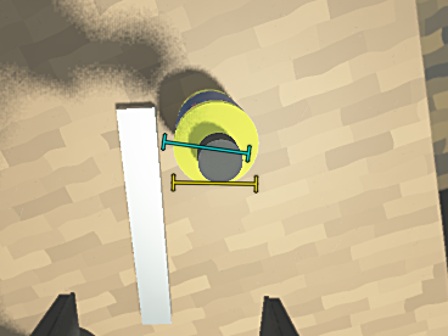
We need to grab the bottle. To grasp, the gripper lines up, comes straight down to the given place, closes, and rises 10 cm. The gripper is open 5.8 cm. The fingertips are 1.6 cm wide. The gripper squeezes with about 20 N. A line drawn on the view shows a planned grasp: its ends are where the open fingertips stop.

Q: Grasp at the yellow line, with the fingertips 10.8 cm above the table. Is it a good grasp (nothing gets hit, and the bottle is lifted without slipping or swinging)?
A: No.
